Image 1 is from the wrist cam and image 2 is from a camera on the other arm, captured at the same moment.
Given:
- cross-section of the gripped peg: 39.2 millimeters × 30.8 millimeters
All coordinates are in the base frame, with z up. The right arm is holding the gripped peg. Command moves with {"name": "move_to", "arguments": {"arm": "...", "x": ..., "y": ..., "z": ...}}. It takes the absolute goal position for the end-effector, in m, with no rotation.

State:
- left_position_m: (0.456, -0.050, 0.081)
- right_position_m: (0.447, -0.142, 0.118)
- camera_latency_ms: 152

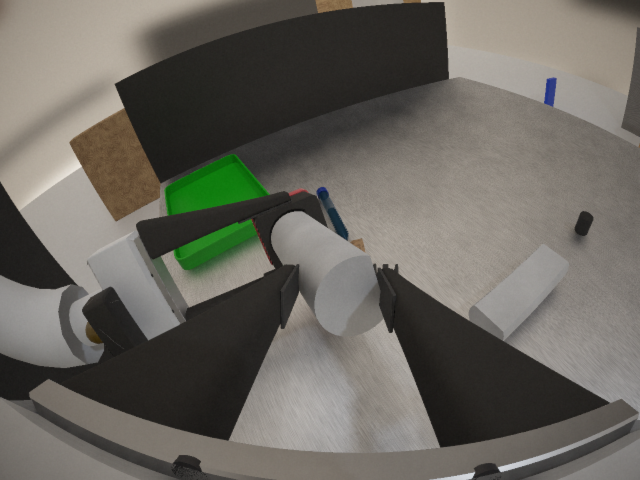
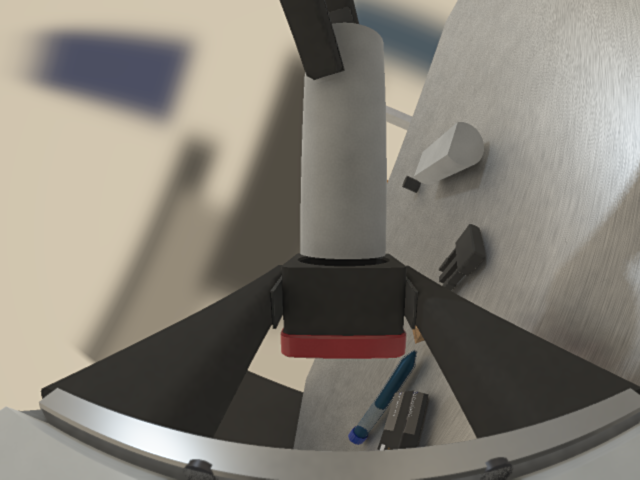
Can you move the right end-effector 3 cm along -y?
{"name": "move_to", "arguments": {"arm": "right", "x": 0.447, "y": -0.172, "z": 0.118}}
